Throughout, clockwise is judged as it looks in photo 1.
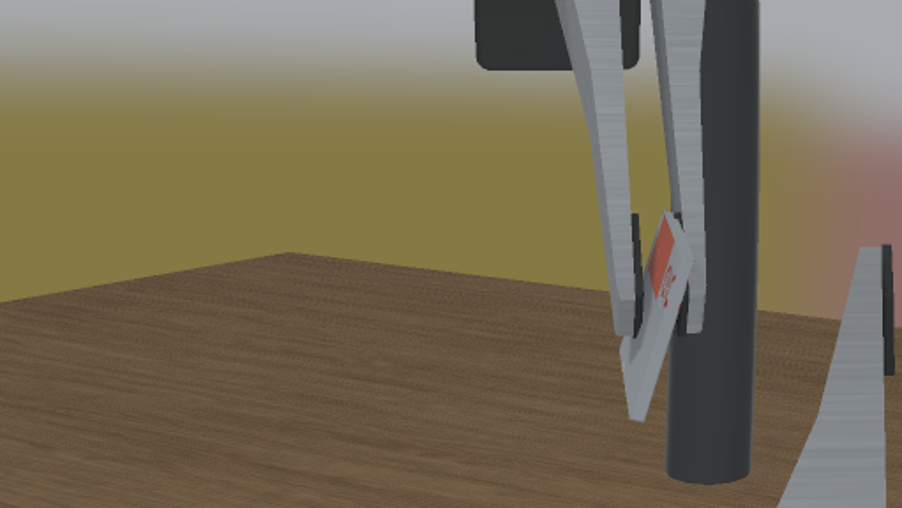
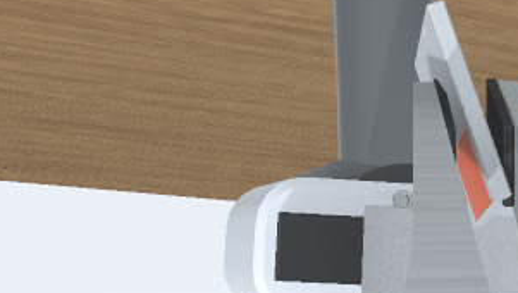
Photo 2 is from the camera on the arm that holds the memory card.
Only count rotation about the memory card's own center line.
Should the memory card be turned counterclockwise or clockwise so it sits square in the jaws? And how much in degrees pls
Counterclockwise, 17°
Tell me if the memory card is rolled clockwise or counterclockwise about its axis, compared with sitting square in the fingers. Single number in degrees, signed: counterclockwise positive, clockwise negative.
-17
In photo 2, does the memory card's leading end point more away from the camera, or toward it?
Away
